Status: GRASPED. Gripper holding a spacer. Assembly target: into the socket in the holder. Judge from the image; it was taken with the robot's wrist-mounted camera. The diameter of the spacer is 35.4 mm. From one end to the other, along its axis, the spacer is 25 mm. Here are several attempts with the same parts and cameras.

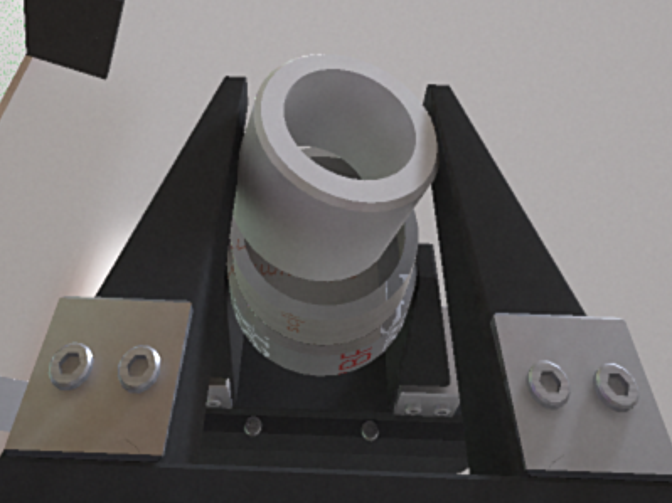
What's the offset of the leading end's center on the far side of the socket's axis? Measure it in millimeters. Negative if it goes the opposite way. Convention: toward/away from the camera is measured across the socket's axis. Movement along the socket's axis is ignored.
-0.8
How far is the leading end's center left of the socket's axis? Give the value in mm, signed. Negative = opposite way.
+2.7

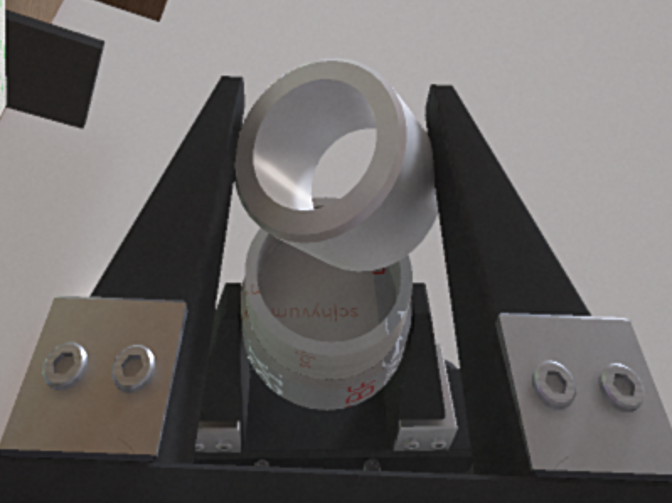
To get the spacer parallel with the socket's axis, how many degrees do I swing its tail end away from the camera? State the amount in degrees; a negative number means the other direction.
+24
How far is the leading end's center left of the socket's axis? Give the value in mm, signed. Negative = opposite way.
-5.8

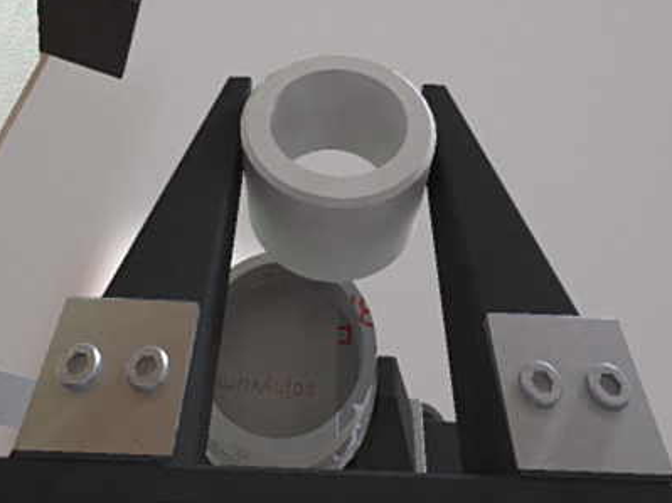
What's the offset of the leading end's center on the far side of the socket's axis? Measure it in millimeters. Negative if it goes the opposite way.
+16.4
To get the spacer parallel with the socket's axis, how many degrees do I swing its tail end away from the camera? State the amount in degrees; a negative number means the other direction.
0
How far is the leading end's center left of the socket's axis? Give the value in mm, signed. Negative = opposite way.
-9.3

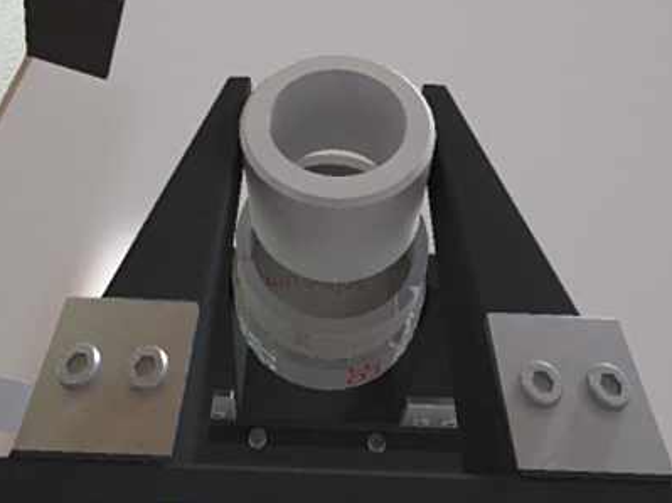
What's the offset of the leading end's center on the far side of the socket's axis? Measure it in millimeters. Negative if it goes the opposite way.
+2.2

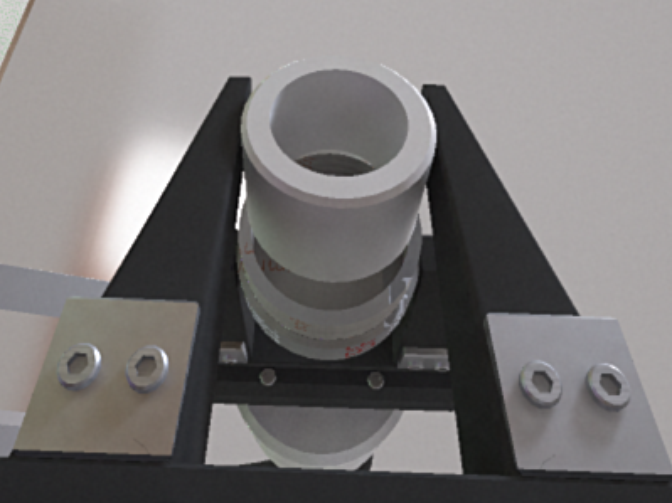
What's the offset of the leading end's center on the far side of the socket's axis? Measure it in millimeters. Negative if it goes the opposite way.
-0.1
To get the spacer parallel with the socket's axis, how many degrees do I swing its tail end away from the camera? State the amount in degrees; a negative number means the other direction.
-9
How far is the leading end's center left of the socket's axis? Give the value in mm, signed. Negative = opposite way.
0.0
